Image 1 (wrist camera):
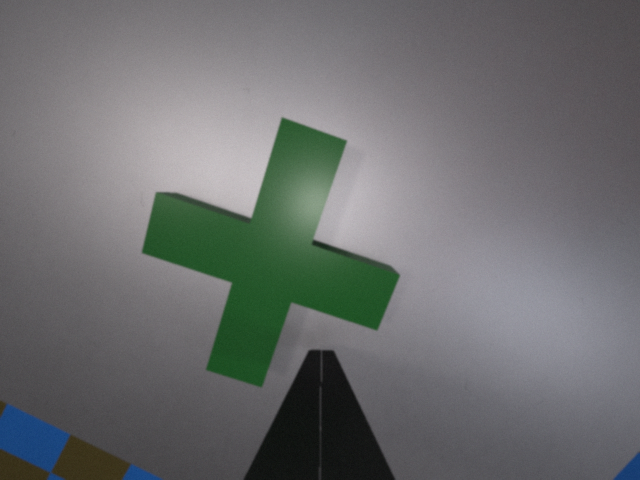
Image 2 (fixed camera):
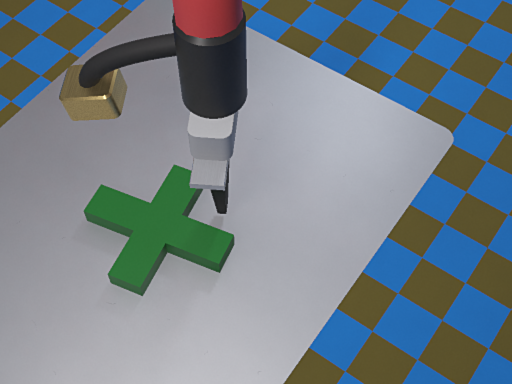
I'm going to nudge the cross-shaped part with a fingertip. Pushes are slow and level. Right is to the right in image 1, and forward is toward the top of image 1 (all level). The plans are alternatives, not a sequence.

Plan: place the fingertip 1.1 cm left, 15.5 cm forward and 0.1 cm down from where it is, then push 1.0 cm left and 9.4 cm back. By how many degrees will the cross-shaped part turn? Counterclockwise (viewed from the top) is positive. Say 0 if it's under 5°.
0

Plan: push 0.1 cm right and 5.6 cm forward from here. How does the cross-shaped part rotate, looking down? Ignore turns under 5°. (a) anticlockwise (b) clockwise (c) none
a

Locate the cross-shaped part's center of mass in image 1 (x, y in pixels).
(274, 259)

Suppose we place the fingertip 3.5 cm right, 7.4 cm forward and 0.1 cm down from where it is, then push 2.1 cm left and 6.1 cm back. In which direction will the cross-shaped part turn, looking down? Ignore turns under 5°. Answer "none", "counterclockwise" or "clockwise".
clockwise

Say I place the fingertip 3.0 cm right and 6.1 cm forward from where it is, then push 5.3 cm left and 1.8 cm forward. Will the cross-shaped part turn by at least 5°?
Yes.

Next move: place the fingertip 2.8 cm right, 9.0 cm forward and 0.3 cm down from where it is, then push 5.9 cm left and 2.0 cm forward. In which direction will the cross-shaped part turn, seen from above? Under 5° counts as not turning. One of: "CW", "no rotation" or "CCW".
CCW

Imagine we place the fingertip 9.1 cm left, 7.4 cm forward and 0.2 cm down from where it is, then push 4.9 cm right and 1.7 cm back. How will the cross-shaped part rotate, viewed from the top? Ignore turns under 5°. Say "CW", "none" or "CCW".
none

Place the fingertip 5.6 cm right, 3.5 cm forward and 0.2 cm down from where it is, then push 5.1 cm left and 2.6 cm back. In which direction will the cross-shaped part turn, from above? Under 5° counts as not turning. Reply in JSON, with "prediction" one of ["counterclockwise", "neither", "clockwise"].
{"prediction": "clockwise"}

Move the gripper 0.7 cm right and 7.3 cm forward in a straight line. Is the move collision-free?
No.

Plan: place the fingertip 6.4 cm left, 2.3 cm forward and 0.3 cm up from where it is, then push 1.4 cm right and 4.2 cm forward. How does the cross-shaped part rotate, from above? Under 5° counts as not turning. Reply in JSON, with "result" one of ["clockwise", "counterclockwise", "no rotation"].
{"result": "clockwise"}

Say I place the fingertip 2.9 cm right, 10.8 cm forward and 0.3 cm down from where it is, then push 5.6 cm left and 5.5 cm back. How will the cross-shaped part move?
It slides, and turns counterclockwise by about 20° (seen from above).

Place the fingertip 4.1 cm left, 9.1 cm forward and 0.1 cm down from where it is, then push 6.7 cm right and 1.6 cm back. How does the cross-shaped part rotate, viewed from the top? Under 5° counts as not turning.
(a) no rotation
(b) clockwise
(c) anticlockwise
b

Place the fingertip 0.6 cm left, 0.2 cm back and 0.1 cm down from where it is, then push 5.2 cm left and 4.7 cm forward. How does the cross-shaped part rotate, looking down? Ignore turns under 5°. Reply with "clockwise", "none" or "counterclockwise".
clockwise

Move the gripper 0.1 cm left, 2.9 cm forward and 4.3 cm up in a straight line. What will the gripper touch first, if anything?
Nothing
